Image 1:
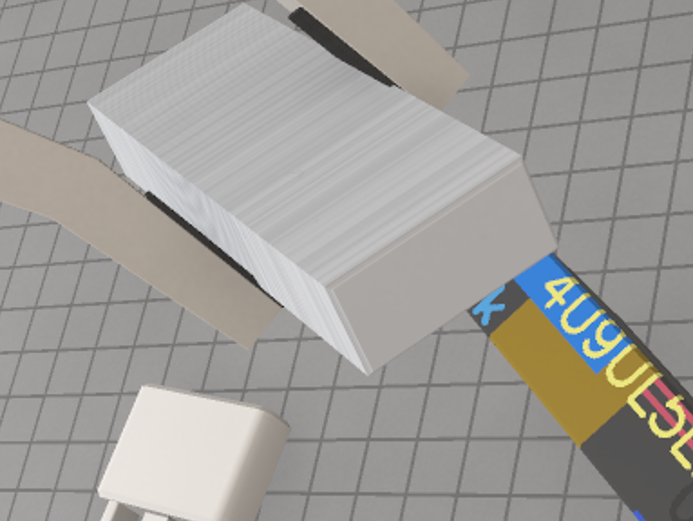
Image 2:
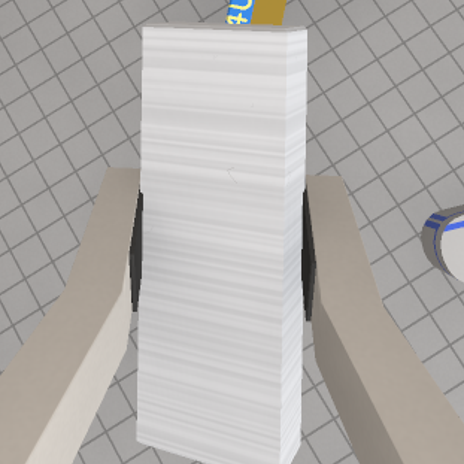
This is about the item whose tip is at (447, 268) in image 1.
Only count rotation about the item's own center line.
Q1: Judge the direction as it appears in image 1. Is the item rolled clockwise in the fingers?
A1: yes
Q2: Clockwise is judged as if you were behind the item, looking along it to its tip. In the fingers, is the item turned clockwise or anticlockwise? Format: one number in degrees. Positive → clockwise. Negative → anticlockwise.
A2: -21
